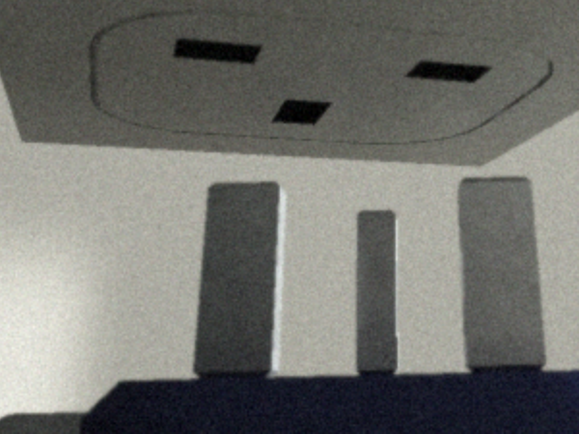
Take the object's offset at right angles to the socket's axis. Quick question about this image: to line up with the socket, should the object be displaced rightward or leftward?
It should be displaced leftward.
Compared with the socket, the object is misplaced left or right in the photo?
Right
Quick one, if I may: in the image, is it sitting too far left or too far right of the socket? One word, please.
right
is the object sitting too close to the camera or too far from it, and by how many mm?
too far from the camera, 2.3 mm
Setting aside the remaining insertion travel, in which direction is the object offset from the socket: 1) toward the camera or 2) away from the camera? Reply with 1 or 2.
2
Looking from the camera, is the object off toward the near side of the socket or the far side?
Far side
